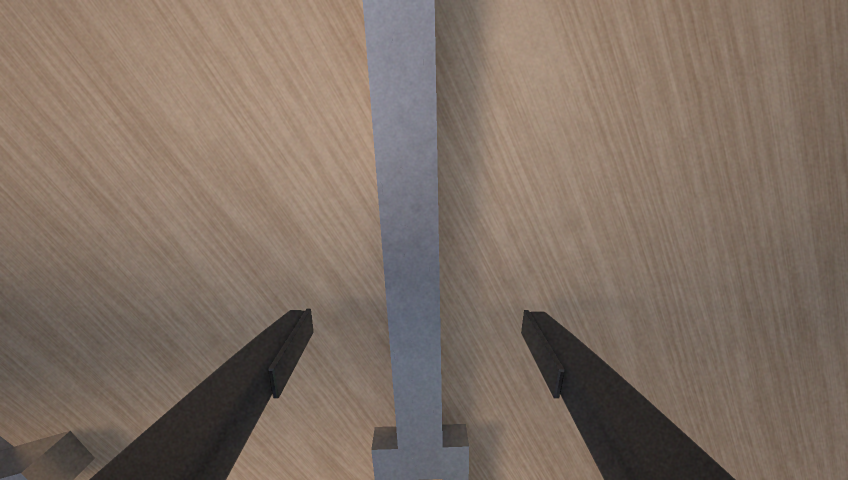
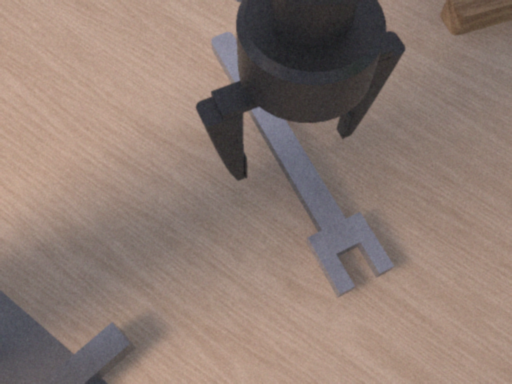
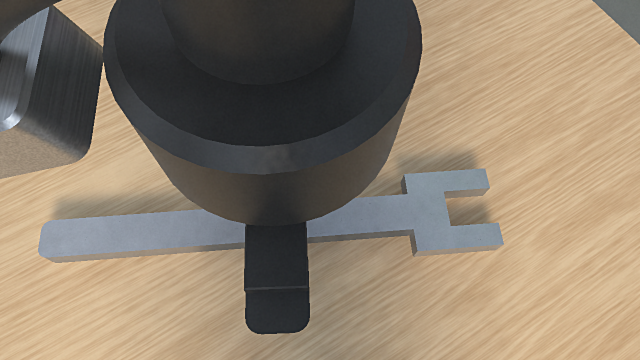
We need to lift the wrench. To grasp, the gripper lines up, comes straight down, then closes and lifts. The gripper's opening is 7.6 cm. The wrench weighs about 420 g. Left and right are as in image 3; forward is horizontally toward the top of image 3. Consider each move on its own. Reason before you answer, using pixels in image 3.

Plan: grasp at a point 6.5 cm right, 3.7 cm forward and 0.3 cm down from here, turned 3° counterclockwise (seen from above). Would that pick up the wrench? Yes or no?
Open fingertips: (399, 97) and (423, 223)
Their height above the table: 0.7 cm
Way in: a finger hits the wrench at (434, 221).
Answer: No

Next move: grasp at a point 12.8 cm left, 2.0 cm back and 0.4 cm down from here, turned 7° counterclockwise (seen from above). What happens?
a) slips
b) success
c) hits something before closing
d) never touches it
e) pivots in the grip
Open fingertips: (30, 186) and (16, 338)
Their height above the table: 0.6 cm
Way in: clear.
Between the pads: nothing. They close 0.4 cm to the side of it.
Answer: d

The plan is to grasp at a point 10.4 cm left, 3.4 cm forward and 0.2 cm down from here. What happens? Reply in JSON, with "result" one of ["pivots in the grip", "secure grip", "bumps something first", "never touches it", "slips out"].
Open fingertips: (104, 97) and (82, 227)
Their height above the table: 0.8 cm
Way in: a finger hits the wrench at (69, 228).
Answer: {"result": "bumps something first"}

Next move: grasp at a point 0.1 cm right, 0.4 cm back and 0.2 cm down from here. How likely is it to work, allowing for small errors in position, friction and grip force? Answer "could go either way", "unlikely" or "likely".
Open fingertips: (289, 160) and (292, 305)
Their height above the table: 0.8 cm
Way in: clear.
The fingers overlap it by 0.3 cm from their tips.
Width at the pads: 1.8 cm
Once gripped, the pads press on it head-on.
Weight: about 420 g
Center of mass: (294, 223), 0.2 cm horizontally from the middle of where it's gripped
The pads can hold that.
Answer: likely

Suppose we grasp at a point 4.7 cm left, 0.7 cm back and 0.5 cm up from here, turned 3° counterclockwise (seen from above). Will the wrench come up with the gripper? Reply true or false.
Open fingertips: (192, 157) and (190, 308)
Their height above the table: 1.5 cm
Way in: clear.
Between the pads: nothing. They close 0.4 cm short of it.
Answer: false
